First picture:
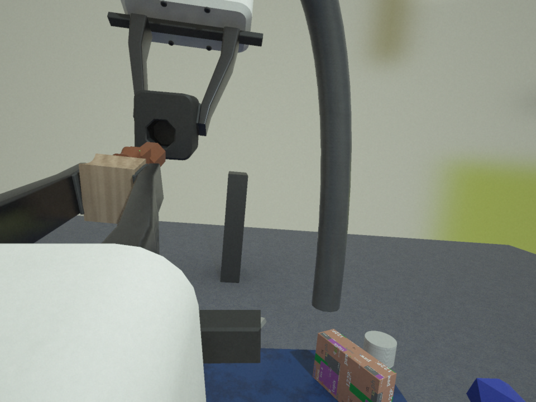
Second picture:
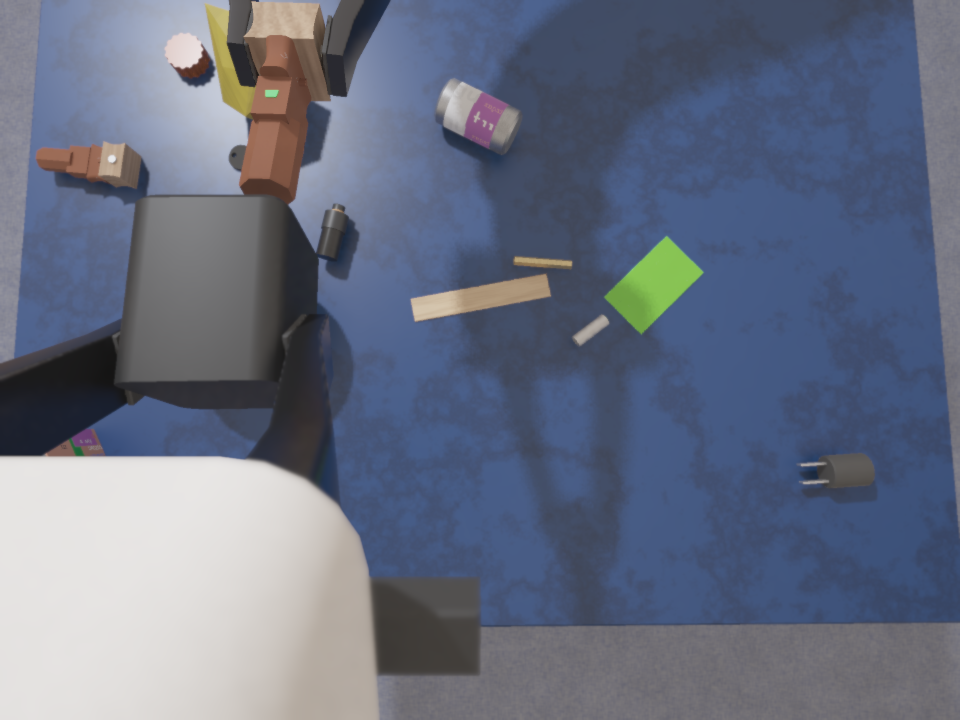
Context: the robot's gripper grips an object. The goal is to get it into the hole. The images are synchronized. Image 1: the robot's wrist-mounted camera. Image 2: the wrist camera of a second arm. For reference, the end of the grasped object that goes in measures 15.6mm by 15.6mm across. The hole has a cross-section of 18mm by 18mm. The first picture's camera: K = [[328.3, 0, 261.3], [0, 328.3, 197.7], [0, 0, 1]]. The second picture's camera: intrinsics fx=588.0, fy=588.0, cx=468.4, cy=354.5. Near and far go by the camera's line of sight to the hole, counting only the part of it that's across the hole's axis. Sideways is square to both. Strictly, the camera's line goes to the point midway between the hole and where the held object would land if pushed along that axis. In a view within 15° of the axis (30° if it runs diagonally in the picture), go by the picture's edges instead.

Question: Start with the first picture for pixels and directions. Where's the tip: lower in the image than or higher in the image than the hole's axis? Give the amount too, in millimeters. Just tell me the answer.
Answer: 10.6 mm lower
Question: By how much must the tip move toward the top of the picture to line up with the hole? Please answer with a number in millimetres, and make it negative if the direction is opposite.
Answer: 10.6
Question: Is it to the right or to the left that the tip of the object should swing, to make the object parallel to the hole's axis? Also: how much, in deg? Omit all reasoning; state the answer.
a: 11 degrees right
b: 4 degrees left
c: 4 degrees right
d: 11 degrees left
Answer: b
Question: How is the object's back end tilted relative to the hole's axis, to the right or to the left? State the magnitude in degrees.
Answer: 4 degrees left
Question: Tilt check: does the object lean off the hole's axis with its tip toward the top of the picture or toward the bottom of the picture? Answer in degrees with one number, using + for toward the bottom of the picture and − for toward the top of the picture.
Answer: -7
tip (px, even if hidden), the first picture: (152, 154)
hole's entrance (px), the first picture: (160, 134)
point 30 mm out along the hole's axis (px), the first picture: (149, 138)
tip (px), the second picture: (267, 193)
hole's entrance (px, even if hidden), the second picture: (250, 239)
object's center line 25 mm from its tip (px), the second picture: (279, 129)
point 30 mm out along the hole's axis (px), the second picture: (256, 145)
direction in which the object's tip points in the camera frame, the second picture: [-0.03, 0.93, -0.36]
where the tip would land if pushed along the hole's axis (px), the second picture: (263, 254)
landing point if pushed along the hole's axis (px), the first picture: (159, 150)
